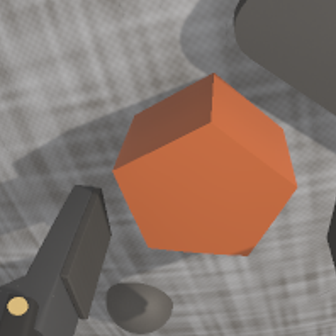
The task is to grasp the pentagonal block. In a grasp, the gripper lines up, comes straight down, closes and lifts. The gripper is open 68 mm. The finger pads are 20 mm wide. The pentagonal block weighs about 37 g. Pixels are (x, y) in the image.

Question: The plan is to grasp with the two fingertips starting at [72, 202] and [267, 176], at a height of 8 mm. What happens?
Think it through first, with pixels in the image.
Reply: Way in: a finger hits the pentagonal block at [275, 218].
Answer: A finger hits the pentagonal block on the way in.
